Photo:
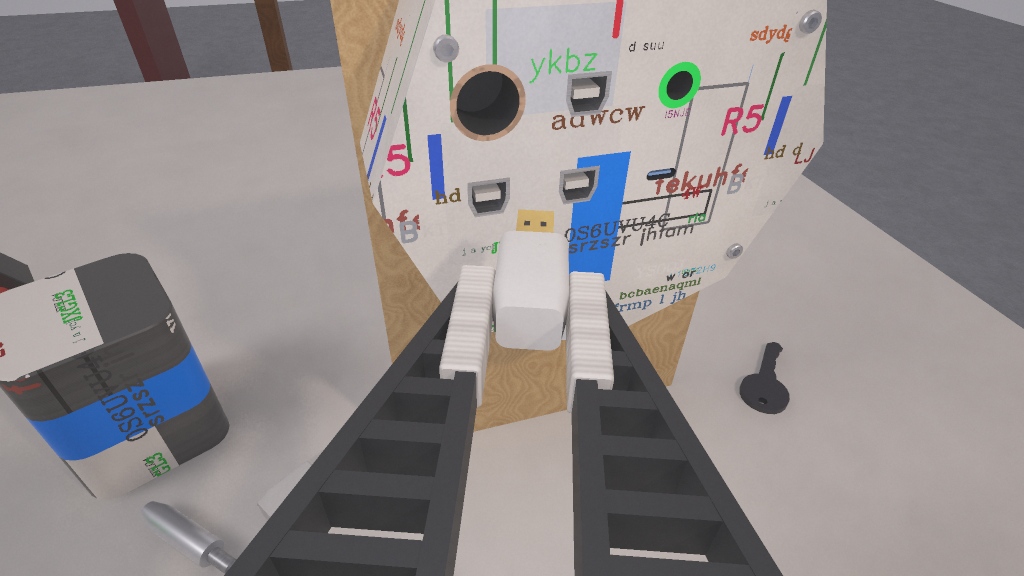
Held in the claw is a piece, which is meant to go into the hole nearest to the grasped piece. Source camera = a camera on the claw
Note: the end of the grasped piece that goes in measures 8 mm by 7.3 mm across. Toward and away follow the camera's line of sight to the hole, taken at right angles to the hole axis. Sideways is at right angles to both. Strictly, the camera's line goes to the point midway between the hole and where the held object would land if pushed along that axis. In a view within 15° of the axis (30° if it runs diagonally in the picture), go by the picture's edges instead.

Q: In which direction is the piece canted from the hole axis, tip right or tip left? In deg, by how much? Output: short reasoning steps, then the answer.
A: Tip at [535, 223]
30 mm back along its center line: [530, 310]
If it were straight, that would be at [585, 307]
The difference has a component of 50.1 px left
At about 5.31 px/mm, that's 50.1 / 5.31 = 9.4 mm
Its rear end leans asin(9.4 / 30) = 18° that way, so its tip points right
Final answer: 18° right

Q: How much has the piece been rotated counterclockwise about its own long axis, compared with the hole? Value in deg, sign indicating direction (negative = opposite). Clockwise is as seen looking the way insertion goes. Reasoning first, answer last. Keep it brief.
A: Across its tip, its midline runs from [517, 222] to [552, 224]
Matched to the hole, that would run from [517, 222] to [552, 224]
So it's rolled about 0°
Final answer: 0

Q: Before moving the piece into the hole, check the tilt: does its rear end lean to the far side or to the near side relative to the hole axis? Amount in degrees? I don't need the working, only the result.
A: 9° to the near side

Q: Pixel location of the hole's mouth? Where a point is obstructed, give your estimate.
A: [489, 198]

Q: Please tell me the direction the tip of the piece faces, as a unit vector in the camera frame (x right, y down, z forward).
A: [0.06, -0.63, 0.77]

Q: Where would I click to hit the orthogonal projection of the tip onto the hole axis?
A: [507, 233]

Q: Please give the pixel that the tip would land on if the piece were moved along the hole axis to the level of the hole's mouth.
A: [514, 189]
